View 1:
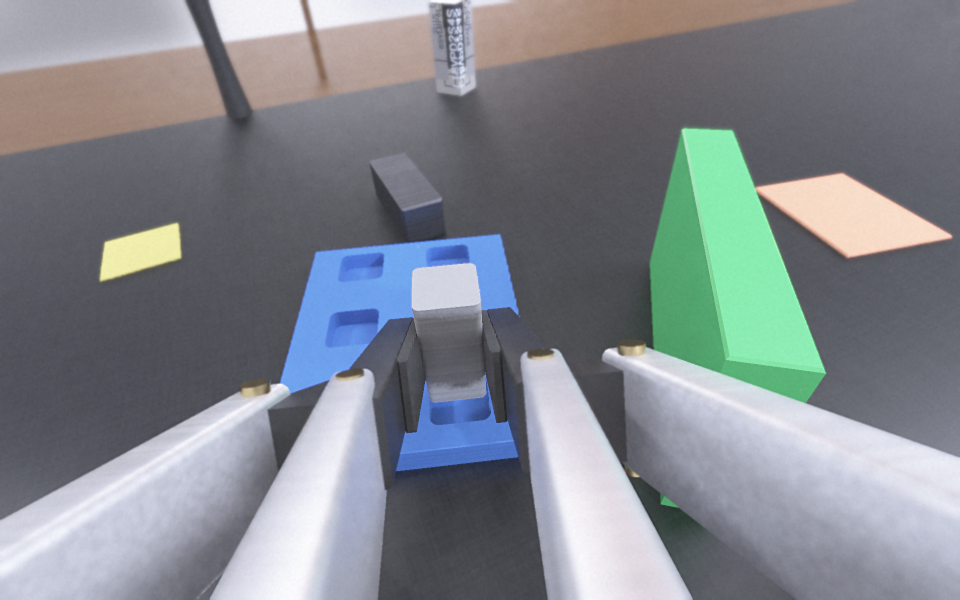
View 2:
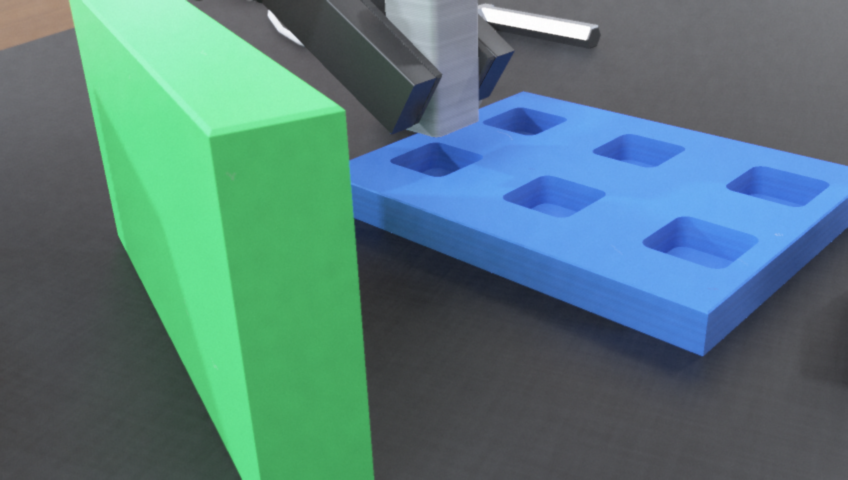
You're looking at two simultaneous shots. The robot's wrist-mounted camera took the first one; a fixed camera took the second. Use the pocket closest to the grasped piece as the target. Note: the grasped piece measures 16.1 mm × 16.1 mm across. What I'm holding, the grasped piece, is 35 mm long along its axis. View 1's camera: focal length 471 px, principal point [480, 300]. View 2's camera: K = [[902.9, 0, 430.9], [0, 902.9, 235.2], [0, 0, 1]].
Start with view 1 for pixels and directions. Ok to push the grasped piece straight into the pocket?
Yes. It's lined up and straight, so push it straight in.

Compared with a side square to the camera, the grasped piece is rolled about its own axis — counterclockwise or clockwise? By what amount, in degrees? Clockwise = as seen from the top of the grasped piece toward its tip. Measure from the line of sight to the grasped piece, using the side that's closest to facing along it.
clockwise, 2.0 degrees
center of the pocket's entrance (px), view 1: [458, 397]
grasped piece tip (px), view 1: [456, 377]
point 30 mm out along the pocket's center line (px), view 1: [450, 327]
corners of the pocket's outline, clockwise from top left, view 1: [428, 377], [485, 371], [491, 419], [429, 426]
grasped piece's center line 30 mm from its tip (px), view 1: [446, 300]
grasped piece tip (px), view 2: [435, 122]
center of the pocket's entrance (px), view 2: [436, 158]
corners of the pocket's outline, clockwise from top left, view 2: [385, 161], [434, 140], [487, 156], [439, 178]
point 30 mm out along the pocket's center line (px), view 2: [433, 39]
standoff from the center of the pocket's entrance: 9.5 mm
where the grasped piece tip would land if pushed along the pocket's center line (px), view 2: [436, 158]
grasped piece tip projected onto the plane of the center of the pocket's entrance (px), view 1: [459, 397]
